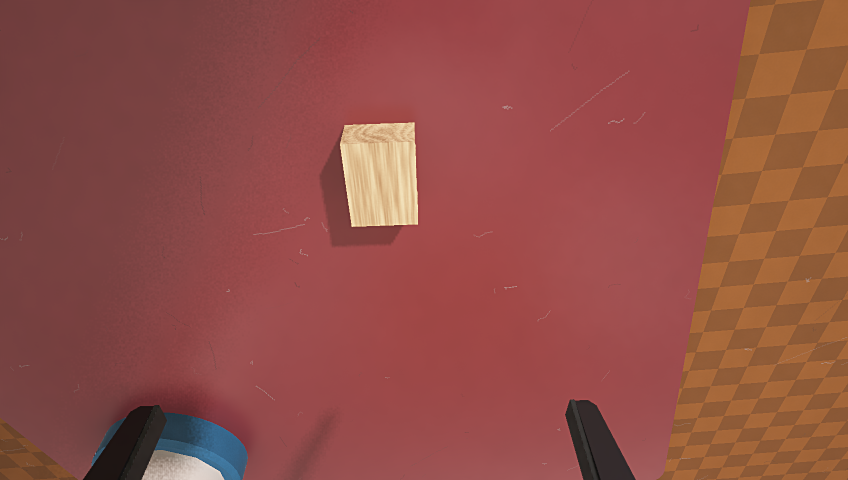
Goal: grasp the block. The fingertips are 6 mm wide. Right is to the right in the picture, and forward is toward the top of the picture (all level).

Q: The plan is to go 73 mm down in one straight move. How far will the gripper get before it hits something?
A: All the way
